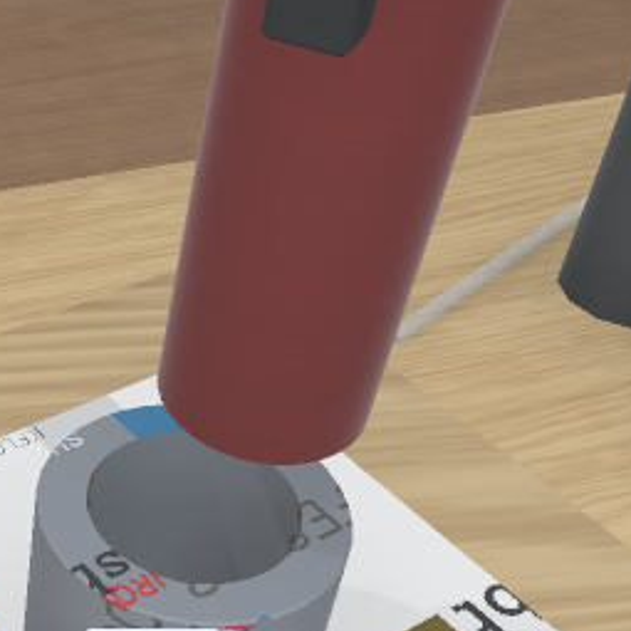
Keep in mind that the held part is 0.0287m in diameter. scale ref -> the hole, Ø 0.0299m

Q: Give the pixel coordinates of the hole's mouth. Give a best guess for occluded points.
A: [193, 504]
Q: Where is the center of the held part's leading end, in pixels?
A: [260, 399]
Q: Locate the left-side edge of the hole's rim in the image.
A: [88, 482]
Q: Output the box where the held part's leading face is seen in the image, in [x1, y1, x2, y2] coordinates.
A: [169, 341, 351, 464]
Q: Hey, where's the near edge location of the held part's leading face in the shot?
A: [248, 461]
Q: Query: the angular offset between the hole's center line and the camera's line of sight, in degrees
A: 46.9
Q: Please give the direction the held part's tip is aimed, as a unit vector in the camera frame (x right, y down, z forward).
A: [-0.05, 0.70, 0.72]
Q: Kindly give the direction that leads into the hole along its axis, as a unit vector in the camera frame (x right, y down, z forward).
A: [-0.04, 0.73, 0.68]
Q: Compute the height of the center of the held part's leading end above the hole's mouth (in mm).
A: 14
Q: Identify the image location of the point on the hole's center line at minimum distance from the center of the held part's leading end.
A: [208, 431]
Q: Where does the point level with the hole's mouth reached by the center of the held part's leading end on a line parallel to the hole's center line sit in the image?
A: [243, 472]
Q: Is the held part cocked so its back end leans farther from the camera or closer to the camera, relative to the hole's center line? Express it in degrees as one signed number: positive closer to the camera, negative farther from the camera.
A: 2.9
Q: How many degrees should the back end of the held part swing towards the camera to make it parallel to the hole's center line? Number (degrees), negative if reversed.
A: -2.9
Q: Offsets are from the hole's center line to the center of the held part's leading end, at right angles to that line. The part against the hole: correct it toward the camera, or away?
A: toward the camera
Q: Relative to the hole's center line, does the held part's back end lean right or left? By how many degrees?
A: 1.3° right
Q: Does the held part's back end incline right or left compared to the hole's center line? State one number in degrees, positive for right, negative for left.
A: 1.3
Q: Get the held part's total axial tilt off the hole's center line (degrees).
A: 3.1
